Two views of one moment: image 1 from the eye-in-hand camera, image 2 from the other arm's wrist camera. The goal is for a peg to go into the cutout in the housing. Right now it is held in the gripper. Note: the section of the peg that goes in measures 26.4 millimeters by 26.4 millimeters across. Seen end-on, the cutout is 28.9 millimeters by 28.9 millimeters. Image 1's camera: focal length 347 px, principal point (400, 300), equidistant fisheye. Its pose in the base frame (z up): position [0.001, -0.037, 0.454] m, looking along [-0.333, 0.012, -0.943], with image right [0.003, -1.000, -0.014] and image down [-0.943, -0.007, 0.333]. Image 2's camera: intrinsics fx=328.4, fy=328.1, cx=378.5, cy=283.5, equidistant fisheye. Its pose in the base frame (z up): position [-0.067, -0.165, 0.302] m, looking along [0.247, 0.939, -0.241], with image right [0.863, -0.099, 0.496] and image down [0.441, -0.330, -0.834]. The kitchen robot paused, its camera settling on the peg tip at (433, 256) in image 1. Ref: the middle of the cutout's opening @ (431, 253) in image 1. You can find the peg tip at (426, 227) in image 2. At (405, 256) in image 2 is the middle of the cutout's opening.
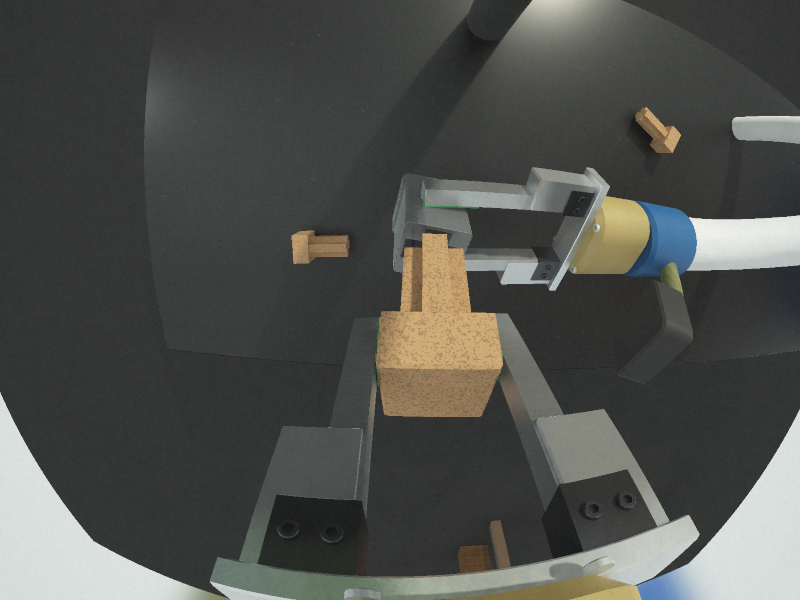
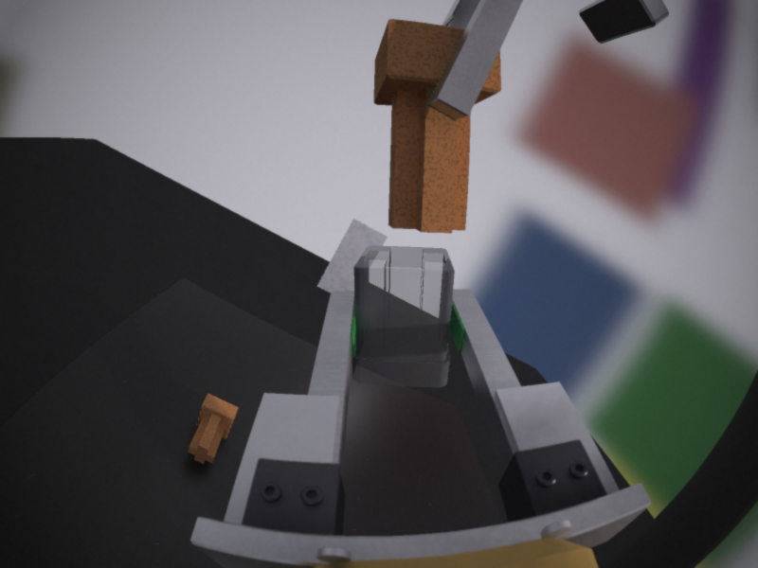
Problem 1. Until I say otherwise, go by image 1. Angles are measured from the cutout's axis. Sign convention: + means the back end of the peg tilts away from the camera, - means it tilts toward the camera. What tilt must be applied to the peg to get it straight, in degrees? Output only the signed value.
+2

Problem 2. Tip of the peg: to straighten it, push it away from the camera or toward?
Toward

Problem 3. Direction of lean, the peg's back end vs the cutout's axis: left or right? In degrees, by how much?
2° left

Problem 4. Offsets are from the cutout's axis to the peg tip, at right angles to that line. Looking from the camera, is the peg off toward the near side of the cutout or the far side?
Near side

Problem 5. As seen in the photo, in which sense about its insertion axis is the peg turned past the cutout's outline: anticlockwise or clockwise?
anticlockwise

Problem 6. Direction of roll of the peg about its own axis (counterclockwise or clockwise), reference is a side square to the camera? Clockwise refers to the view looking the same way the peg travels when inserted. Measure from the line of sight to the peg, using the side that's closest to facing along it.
clockwise

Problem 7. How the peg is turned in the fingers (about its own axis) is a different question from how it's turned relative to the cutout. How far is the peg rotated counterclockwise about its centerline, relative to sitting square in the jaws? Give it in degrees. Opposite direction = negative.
0
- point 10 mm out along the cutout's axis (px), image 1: (432, 267)
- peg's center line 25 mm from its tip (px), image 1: (434, 297)
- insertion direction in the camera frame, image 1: [0.01, -0.75, 0.66]
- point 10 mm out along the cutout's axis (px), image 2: (406, 229)
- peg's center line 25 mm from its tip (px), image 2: (429, 158)
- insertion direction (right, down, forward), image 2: [-0.01, 0.94, 0.33]
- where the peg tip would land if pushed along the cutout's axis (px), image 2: (425, 256)
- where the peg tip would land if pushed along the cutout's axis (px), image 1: (432, 242)
